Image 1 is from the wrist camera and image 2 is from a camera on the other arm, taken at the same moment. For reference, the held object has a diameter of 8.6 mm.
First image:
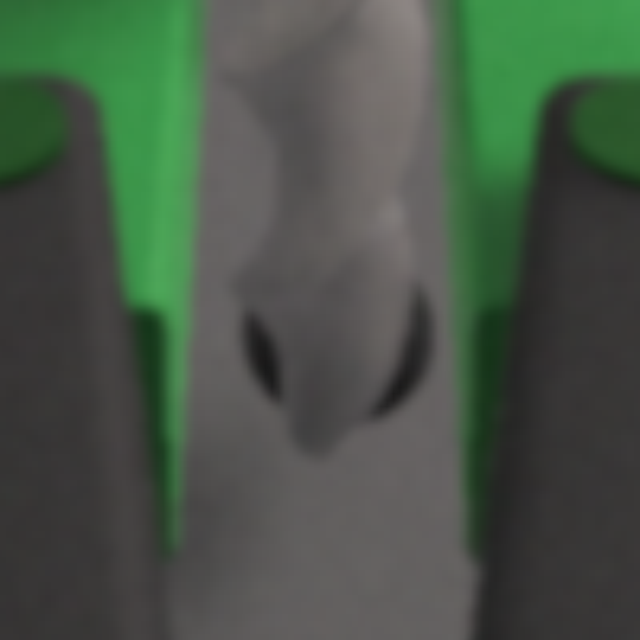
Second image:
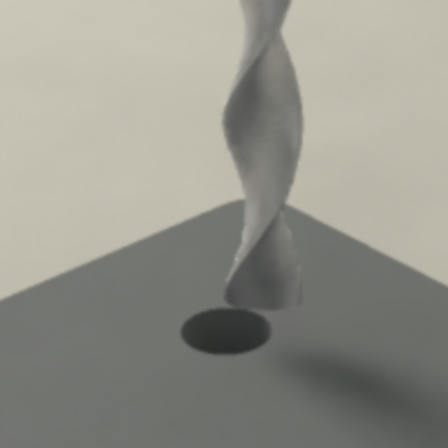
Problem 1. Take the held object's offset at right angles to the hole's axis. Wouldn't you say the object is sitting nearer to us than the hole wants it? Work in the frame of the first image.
Yes
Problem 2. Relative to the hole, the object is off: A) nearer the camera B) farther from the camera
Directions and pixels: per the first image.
A
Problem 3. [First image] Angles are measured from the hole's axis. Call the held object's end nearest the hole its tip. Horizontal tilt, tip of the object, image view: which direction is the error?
Right
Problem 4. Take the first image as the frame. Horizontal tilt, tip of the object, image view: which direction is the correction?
Left
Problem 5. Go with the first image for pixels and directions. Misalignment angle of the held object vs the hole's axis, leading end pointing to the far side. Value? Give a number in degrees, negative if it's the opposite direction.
1
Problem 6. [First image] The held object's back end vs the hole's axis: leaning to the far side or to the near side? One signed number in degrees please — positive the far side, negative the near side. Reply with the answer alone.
-1
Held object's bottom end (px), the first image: (319, 375)
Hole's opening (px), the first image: (338, 331)
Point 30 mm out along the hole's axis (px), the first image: (373, 48)
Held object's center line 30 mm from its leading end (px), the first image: (319, 94)
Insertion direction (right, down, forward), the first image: [-0.05, 0.62, 0.79]
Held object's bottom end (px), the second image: (263, 300)
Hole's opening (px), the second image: (226, 331)
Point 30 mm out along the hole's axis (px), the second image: (220, 80)
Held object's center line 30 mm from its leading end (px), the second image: (262, 51)
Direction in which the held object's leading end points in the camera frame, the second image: [0.01, 0.93, 0.35]
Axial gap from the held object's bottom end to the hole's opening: 4.4 mm
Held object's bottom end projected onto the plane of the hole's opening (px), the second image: (264, 336)
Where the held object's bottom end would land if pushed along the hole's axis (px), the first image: (315, 409)
